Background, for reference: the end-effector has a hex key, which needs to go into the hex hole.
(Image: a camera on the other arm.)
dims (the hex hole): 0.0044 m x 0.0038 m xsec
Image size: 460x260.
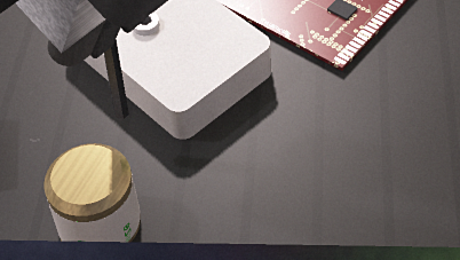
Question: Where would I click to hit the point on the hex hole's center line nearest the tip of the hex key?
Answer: (143, 10)
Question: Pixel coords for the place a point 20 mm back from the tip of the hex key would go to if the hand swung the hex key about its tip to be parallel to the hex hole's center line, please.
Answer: (110, 64)
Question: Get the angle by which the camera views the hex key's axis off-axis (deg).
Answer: 39°
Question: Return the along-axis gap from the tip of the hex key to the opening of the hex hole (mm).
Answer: 4.1 mm
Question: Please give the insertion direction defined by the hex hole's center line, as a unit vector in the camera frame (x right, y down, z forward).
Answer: [0.07, 0.72, 0.69]
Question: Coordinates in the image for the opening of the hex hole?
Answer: (145, 20)
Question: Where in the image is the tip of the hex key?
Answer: (121, 113)
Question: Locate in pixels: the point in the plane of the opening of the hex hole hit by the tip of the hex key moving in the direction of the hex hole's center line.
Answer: (124, 123)
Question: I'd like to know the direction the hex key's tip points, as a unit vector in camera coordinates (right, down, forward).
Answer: [0.03, 0.71, 0.70]
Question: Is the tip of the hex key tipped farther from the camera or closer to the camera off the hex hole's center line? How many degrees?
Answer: farther, 1°
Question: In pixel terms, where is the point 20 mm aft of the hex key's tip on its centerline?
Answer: (113, 65)
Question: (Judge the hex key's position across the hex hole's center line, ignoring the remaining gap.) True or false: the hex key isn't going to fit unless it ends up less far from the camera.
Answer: False
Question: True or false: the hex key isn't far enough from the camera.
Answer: True
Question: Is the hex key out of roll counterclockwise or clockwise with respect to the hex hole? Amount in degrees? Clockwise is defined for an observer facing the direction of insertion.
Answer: Can't tell exactly from this view: probably between 16° clockwise and 12° counterclockwise. A closer look or another angle would help.
